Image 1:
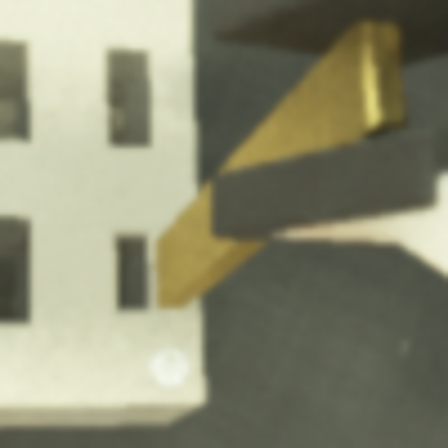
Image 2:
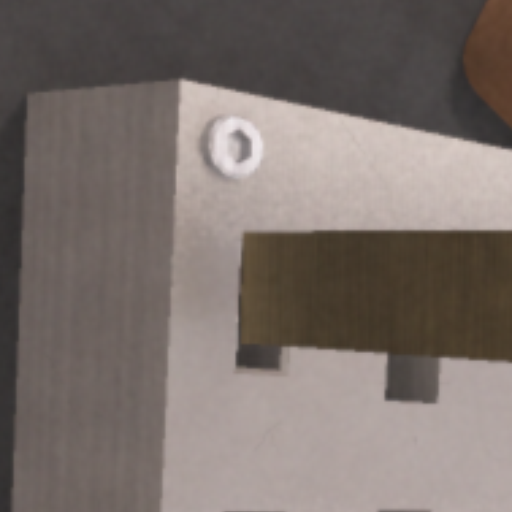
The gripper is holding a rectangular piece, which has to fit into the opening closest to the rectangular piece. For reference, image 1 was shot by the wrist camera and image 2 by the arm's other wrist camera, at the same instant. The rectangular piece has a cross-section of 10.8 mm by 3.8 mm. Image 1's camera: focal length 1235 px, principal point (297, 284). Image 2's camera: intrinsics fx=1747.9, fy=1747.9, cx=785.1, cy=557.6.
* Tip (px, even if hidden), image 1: (167, 276)
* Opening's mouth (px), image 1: (133, 272)
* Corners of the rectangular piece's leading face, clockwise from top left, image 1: (157, 247), (173, 247), (177, 306), (160, 307)
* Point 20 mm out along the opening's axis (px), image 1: (157, 240)
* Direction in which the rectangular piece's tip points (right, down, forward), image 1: [-0.34, 0.22, 0.92]
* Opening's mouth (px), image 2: (264, 308)
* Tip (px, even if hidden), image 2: (255, 288)
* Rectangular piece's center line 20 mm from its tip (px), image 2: (378, 292)
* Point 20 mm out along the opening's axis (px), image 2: (390, 314)
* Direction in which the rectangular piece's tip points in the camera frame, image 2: [-0.76, -0.12, 0.64]
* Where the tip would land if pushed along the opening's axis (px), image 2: (227, 287)
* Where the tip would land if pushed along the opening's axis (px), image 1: (161, 283)
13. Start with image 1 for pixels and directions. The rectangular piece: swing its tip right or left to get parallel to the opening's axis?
Right
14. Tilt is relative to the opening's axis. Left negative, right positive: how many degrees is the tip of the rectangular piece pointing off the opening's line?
-2°
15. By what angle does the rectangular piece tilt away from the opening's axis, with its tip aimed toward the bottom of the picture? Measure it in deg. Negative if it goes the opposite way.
0
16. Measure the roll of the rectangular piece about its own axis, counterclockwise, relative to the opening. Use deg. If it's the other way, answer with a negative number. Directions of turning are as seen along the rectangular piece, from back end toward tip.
2
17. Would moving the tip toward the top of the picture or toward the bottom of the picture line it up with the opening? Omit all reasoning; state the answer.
Up
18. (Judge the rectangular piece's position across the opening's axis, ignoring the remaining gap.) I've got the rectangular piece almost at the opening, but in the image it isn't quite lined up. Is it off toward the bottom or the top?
bottom
